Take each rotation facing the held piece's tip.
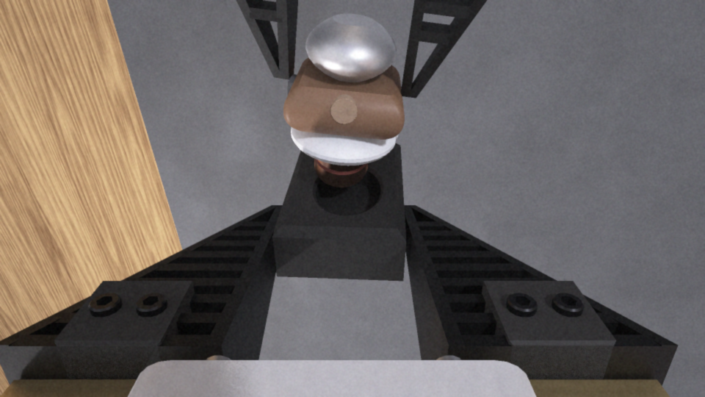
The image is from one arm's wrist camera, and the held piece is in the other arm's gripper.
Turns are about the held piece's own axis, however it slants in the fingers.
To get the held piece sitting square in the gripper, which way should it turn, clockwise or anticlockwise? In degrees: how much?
7 degrees anticlockwise
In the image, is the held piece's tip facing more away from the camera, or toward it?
Away
